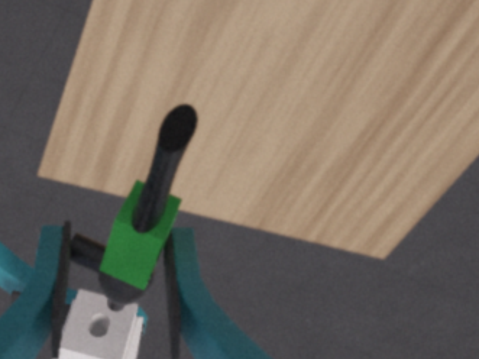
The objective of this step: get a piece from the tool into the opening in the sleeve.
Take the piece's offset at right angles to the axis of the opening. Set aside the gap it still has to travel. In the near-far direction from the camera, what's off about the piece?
It's too far from the camera.
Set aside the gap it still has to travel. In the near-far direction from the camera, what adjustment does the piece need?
Move it nearer the camera.
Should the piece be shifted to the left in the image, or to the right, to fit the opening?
It should be shifted to the left.
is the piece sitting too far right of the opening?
yes
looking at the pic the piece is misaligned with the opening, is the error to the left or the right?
to the right
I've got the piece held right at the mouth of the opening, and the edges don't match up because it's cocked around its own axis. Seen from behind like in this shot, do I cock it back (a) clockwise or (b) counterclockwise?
b
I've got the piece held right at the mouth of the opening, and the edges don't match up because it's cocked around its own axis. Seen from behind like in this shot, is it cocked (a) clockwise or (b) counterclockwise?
a
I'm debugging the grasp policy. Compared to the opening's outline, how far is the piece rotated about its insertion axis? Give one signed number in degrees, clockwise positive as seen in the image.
8°
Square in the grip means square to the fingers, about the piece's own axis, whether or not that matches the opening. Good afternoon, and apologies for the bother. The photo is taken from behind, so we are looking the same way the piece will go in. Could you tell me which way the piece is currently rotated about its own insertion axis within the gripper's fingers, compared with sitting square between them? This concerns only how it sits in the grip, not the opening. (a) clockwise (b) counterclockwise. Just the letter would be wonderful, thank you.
a
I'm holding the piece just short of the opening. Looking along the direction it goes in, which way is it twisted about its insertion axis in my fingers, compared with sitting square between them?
Clockwise
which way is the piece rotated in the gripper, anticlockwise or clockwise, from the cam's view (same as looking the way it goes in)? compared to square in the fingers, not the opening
clockwise
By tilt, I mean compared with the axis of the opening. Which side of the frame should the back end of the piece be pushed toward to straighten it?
Left
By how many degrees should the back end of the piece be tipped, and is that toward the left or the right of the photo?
6°, toward the left.
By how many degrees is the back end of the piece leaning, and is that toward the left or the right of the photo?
6°, toward the right.
